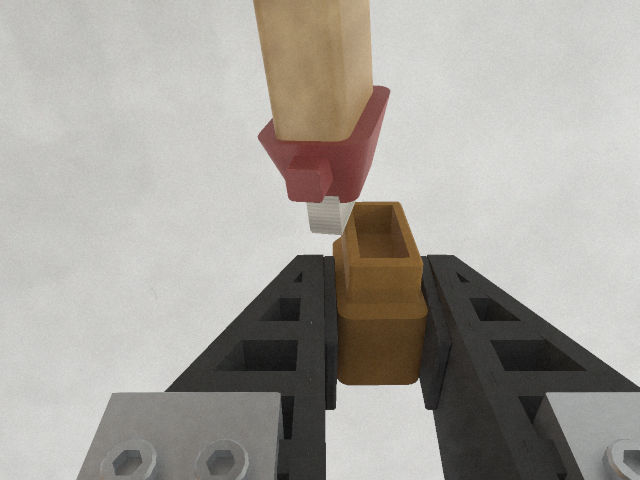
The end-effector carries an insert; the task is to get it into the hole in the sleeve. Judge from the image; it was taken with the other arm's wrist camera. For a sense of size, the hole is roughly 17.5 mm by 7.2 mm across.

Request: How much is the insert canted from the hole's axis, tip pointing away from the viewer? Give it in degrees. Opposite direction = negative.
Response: 6
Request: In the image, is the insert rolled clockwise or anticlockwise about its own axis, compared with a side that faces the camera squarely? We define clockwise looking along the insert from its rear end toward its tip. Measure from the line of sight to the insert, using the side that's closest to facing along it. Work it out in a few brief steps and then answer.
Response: Across its tip, its midline runs from [324, 208] to [352, 209]
Square to the camera, that would run from [323, 210] to [352, 207]
So it's rolled about 17° clockwise
Final answer: clockwise
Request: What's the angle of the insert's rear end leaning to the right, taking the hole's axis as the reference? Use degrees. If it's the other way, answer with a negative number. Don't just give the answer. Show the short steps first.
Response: Tip at [338, 209]
30 mm back along its center line: [319, 18]
If it were straight, that would be at [341, 13]
The difference has a component of 20.9 px to the left
At about 7.39 px/mm, that's 20.9 / 7.39 = 2.8 mm
Its rear end leans asin(2.8 / 30) = 5° that way, so its tip points to the right
Final answer: -5
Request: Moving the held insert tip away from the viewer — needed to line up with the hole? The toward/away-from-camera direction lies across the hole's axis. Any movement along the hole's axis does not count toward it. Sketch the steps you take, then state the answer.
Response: Tip at [338, 209], hole at [378, 228]
Gap along the axis ≈ 1.2 mm
Pushed straight in, it lands at [337, 215]
Its miss has a component of 11.7 px away from the viewer
Scale that way ≈ 2.85 px/mm
Offset = 11.7 / 2.85 = 4.1 mm
Final answer: no
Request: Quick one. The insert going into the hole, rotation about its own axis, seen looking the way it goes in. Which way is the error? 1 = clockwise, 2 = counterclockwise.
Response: 1
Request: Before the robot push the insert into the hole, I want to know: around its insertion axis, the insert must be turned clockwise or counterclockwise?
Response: Counterclockwise
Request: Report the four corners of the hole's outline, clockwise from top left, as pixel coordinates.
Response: [351, 205], [392, 204], [410, 257], [360, 258]
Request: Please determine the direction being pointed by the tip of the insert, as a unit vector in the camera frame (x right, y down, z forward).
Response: [0.10, 0.82, 0.57]
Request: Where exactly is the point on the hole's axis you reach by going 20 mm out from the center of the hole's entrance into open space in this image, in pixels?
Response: [386, 104]
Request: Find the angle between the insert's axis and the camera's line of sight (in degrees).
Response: 58
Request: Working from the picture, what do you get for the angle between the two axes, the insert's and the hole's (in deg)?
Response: 8
